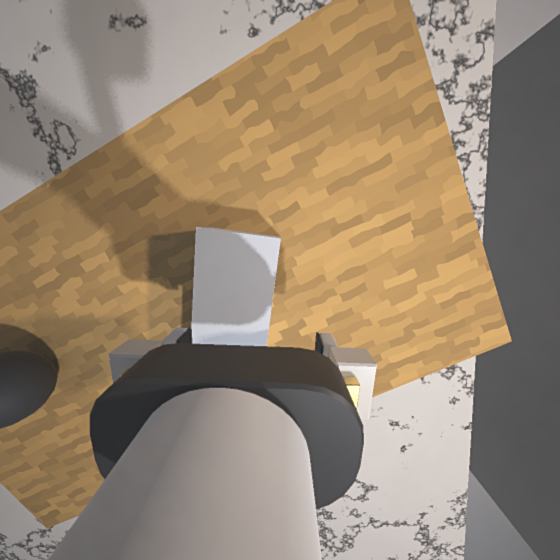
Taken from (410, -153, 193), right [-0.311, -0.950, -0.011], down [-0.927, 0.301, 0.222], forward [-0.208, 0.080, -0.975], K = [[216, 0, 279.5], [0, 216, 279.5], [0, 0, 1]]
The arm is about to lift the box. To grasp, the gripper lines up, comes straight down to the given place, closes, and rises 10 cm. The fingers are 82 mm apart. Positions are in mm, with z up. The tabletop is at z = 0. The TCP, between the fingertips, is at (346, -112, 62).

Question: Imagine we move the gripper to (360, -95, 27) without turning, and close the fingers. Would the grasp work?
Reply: Yes
